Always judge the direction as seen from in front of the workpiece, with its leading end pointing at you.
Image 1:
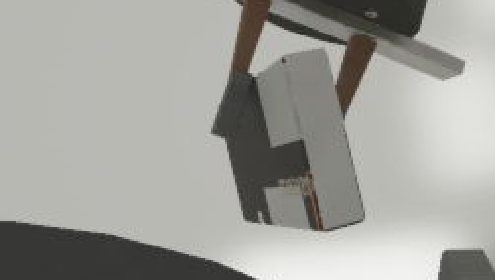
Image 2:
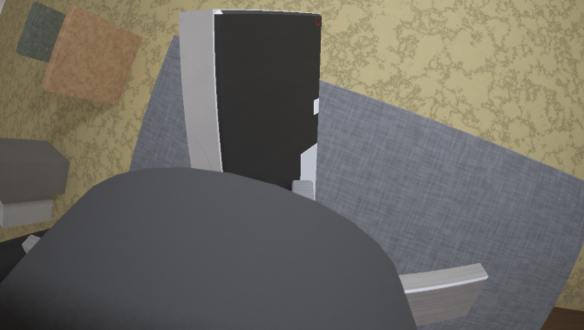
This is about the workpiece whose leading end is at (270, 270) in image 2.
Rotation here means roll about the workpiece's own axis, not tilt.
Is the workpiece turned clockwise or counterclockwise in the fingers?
Counterclockwise
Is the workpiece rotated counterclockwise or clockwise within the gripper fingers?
Counterclockwise
